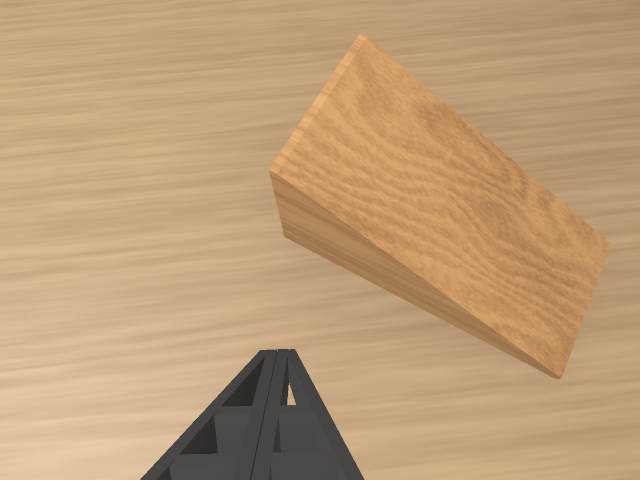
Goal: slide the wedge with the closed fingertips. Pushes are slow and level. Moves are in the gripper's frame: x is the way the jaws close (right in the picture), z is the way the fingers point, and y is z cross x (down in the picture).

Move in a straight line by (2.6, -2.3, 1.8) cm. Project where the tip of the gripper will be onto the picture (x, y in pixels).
(387, 233)

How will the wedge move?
It slides along with almost no turn.

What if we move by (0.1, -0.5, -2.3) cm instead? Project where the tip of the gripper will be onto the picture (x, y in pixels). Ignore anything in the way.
(270, 408)

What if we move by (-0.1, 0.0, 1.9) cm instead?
(280, 321)
